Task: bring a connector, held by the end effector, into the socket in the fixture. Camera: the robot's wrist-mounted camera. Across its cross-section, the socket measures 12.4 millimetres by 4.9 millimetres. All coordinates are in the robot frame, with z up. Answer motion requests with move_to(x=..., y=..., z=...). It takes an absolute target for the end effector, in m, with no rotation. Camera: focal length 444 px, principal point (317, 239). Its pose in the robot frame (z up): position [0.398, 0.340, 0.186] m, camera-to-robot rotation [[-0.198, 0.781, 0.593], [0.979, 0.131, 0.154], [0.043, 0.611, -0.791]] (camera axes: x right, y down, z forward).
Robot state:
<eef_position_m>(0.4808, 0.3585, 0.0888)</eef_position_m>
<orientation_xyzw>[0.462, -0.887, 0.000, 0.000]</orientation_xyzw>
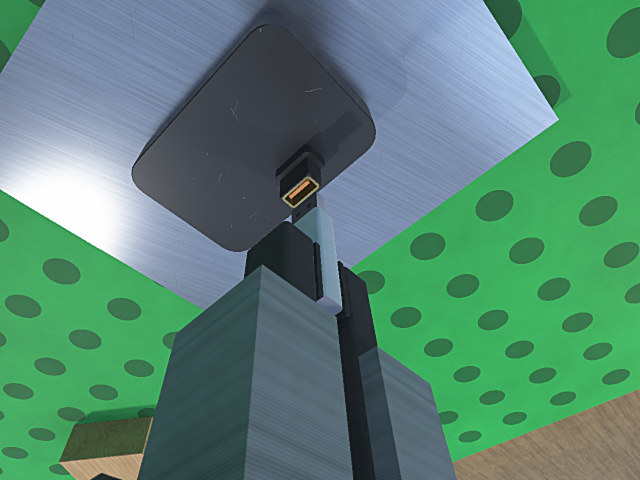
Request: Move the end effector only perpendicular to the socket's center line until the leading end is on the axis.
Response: move_to(x=0.4833, y=0.3566, z=0.0888)

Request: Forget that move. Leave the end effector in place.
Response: move_to(x=0.4808, y=0.3585, z=0.0888)

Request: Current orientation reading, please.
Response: [0.462, -0.887, 0.000, 0.000]
